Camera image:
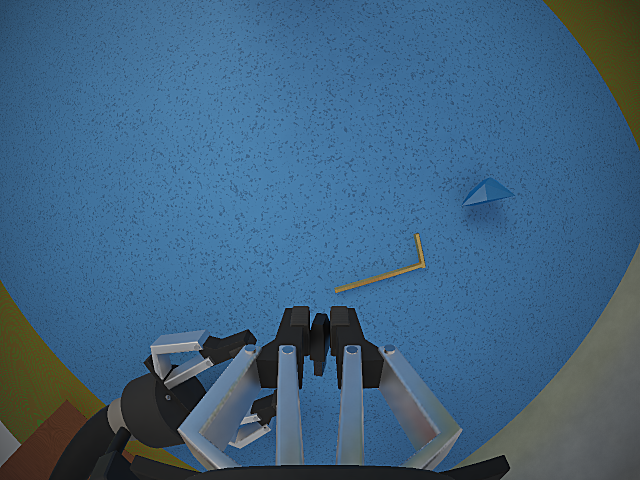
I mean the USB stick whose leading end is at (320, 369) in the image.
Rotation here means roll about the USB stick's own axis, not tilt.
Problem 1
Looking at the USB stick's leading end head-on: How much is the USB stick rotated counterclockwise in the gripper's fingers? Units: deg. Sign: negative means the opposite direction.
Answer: 13
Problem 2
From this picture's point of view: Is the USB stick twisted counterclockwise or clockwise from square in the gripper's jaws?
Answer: clockwise
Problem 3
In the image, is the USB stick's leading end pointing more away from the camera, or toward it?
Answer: away
